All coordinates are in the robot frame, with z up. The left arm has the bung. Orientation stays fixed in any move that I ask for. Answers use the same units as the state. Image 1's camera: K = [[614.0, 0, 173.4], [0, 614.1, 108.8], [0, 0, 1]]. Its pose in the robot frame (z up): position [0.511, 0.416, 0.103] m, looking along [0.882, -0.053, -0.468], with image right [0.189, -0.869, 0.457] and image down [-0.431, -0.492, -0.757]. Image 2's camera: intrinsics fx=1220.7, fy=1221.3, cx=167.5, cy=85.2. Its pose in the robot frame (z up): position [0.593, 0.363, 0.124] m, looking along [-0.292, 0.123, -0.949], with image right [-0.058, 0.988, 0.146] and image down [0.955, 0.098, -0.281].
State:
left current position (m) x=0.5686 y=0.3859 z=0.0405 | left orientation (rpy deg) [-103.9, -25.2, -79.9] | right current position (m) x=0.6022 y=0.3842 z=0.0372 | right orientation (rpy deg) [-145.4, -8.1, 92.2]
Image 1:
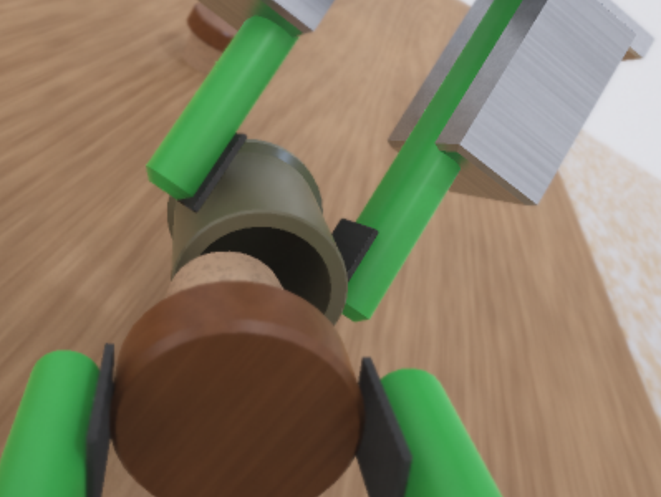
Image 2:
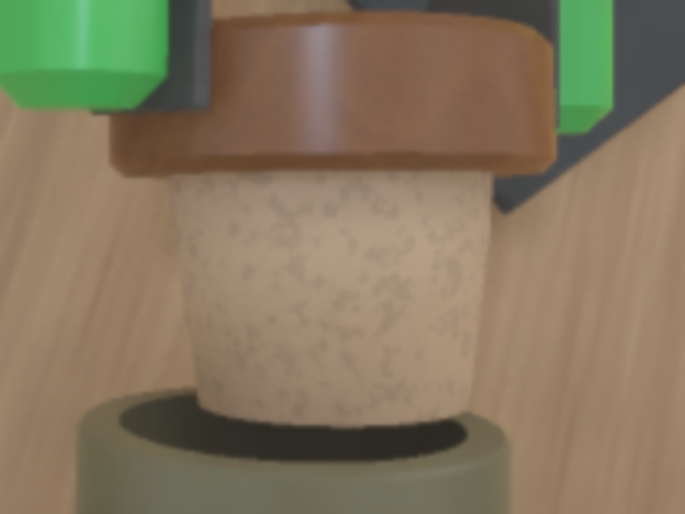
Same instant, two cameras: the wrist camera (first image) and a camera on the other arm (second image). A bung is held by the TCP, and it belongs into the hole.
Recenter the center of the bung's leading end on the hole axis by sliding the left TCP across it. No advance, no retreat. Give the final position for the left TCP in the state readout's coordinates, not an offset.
x=0.5698 y=0.3819 z=0.0446
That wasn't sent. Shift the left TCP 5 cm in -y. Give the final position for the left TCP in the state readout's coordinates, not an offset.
x=0.5686 y=0.3359 z=0.0405
